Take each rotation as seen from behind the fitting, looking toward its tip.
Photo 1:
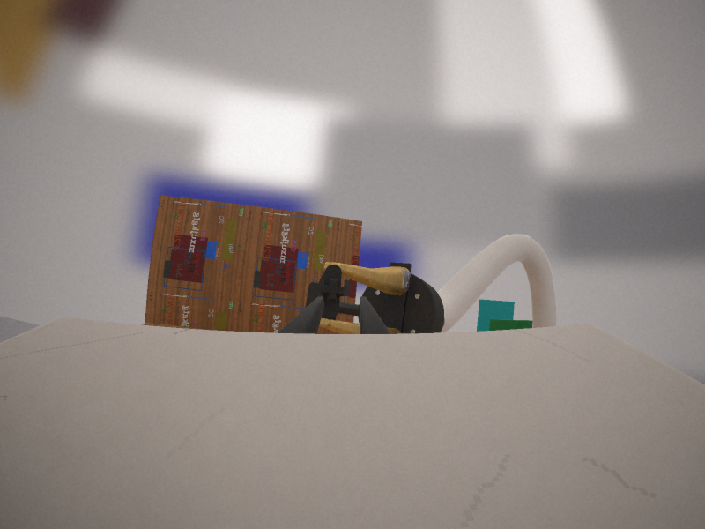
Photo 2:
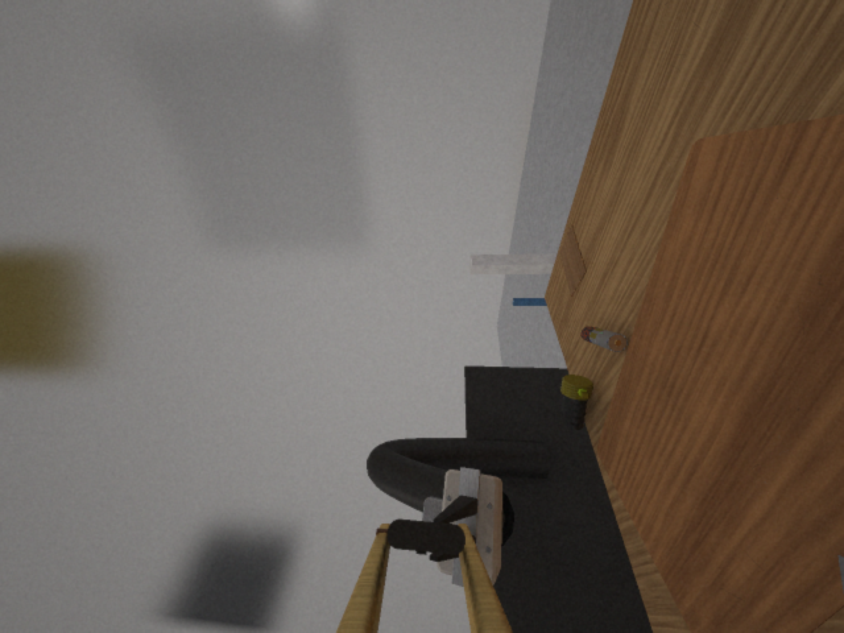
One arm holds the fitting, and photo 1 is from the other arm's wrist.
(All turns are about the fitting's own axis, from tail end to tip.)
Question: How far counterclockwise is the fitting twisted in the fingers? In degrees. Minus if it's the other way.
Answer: -4
